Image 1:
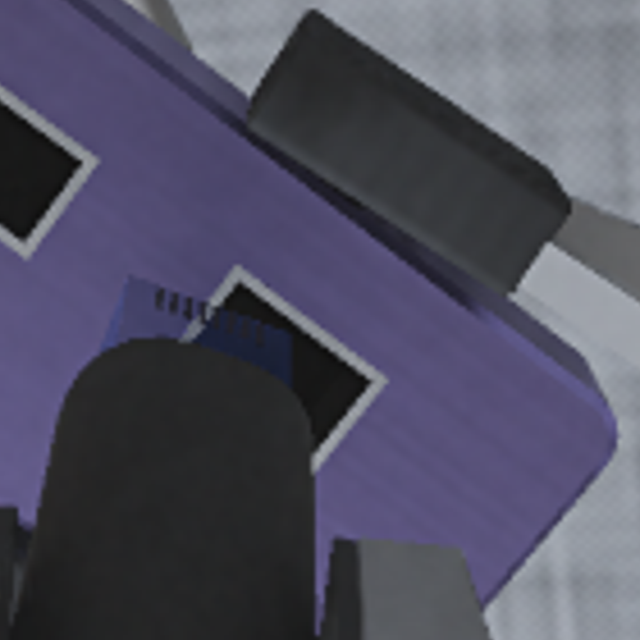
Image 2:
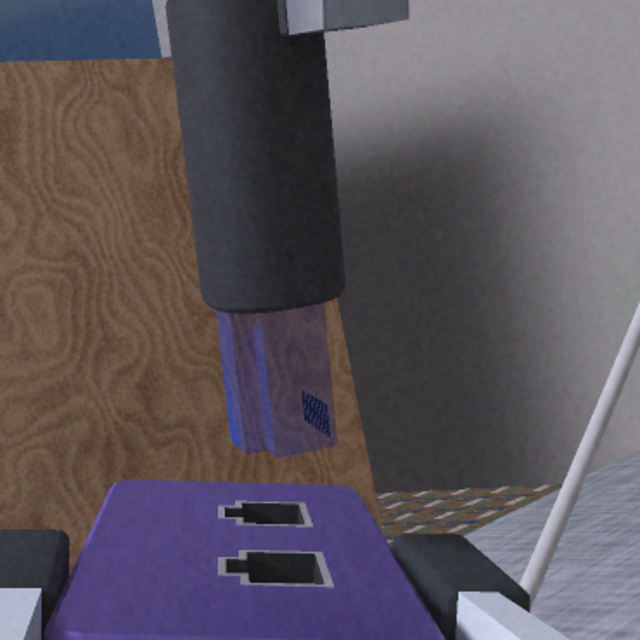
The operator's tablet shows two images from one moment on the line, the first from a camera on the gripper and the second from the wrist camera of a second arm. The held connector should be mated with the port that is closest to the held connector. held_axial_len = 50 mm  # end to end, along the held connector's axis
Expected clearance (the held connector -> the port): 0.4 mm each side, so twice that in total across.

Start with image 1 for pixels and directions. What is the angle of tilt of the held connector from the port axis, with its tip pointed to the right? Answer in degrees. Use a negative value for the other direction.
-1
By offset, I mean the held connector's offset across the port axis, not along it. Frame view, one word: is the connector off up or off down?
up
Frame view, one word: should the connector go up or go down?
down
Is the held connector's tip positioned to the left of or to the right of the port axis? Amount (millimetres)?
Left, 5 mm
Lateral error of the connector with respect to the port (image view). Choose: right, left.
Left
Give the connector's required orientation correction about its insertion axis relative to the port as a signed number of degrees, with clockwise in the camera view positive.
16°
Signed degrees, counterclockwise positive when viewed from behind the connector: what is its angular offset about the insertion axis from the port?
+16
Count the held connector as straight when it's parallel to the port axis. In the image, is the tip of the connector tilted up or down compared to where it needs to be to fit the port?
up
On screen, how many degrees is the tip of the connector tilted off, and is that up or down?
11°, up
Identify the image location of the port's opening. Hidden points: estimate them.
[275, 370]
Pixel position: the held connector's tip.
[193, 344]
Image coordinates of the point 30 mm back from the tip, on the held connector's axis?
[171, 563]
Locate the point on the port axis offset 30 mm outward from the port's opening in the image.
[264, 484]
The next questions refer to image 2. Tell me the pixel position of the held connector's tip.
[288, 439]
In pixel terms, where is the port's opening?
[283, 567]
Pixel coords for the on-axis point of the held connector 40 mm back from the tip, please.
[245, 39]
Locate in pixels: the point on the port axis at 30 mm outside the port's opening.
[294, 268]
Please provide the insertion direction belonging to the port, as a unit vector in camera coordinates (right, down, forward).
[-0.02, 0.98, 0.18]
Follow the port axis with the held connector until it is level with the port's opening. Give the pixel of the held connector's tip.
[284, 551]
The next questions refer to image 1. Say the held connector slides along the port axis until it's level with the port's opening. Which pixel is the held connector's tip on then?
[203, 308]
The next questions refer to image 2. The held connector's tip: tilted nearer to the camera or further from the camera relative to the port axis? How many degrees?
Further, 8°
